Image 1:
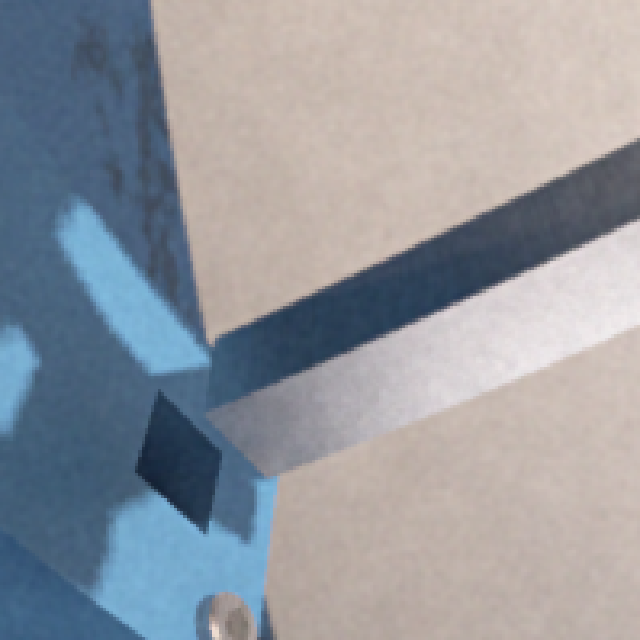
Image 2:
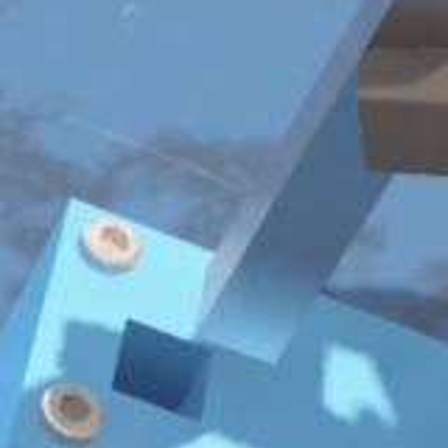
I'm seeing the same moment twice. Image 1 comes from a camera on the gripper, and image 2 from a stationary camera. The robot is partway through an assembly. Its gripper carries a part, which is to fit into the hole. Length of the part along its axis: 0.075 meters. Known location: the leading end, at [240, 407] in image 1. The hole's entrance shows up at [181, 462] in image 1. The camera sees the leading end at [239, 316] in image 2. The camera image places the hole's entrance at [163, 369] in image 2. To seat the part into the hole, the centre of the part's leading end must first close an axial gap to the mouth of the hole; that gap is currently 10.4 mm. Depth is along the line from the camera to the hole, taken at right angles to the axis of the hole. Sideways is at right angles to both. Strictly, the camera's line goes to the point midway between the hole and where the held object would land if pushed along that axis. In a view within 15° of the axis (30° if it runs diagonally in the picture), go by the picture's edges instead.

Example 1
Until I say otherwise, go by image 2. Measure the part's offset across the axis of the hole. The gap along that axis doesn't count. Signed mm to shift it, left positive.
4 mm
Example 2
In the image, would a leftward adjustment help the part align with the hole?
Yes
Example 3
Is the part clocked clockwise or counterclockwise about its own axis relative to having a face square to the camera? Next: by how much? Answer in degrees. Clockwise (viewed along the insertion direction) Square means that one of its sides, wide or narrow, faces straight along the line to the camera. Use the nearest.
counterclockwise, 17 degrees
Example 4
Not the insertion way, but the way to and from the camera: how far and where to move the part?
2 mm closer to the camera
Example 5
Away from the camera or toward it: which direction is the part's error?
Away from the camera.
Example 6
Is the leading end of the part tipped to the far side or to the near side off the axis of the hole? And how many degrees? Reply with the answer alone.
far side, 3 degrees
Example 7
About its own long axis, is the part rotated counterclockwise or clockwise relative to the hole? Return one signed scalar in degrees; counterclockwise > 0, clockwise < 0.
1
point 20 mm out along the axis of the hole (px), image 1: [365, 394]
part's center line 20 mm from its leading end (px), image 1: [453, 316]
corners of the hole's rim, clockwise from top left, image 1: [158, 388], [222, 453], [206, 536], [134, 471]
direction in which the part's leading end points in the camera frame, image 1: [-0.88, 0.43, 0.20]
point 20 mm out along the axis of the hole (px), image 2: [232, 252]
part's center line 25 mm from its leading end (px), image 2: [327, 172]
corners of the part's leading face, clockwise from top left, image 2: [205, 269], [284, 297], [274, 364], [193, 336]
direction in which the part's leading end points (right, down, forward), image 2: [-0.35, 0.71, 0.62]
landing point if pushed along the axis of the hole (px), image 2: [203, 375]
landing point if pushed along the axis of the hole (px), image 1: [148, 442]
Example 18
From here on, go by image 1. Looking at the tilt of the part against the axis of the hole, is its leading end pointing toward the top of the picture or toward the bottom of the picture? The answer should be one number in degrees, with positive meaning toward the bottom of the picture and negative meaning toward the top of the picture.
1
